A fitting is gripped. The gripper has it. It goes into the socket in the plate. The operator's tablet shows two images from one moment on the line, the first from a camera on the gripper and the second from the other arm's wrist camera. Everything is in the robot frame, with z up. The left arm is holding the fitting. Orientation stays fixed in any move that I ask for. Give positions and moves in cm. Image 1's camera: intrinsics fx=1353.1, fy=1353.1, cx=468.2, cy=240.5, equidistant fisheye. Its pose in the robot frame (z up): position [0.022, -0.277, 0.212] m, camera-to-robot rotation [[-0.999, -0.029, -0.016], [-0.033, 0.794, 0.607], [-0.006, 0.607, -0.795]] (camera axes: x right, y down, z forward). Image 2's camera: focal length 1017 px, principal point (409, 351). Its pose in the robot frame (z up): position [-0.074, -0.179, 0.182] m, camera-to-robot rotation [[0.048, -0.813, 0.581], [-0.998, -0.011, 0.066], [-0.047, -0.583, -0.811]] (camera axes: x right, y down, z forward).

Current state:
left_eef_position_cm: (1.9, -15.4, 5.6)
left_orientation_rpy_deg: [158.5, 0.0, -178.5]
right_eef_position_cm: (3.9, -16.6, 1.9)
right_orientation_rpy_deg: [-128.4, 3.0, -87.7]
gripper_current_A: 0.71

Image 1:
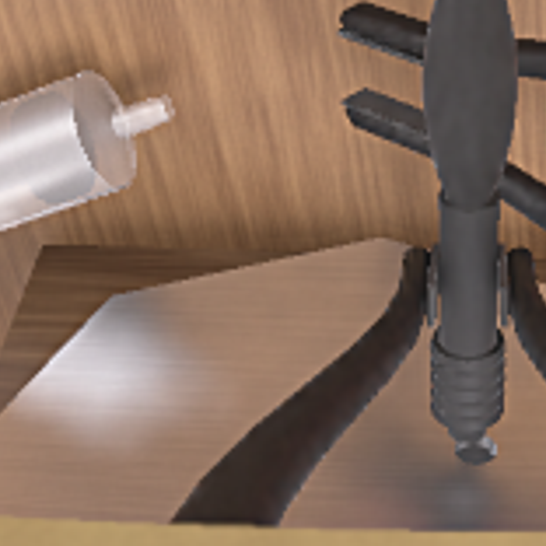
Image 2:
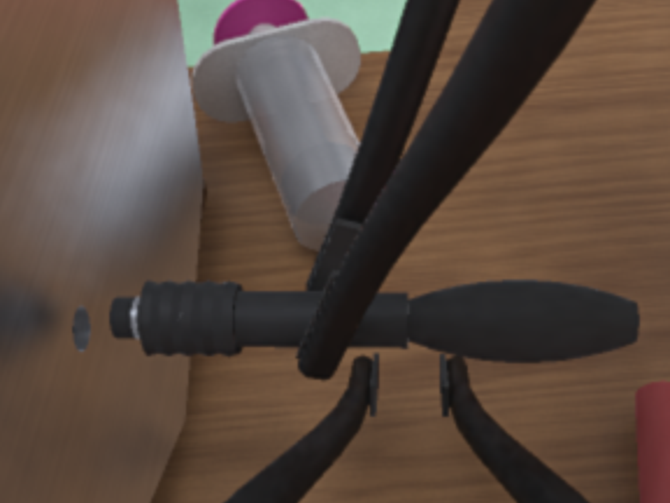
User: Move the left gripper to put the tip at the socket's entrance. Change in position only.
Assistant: (-0.2, 0.5, -0.1)
